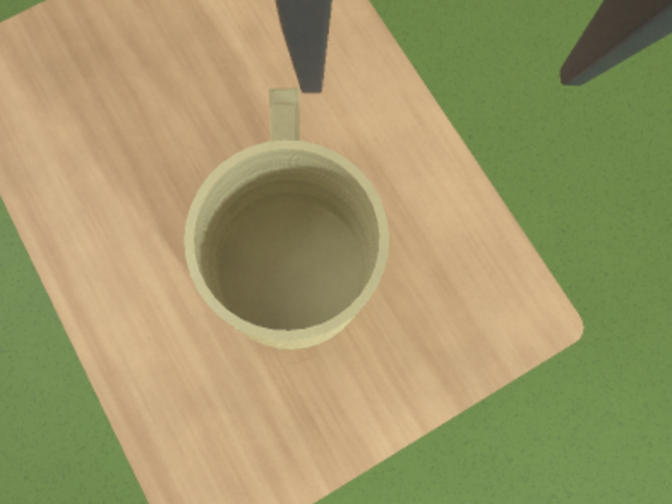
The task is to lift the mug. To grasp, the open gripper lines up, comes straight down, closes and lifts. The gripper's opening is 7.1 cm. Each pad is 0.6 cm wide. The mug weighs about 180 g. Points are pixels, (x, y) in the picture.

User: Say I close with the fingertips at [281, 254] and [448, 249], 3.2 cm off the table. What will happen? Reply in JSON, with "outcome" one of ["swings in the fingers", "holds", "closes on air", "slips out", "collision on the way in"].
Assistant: {"outcome": "holds"}
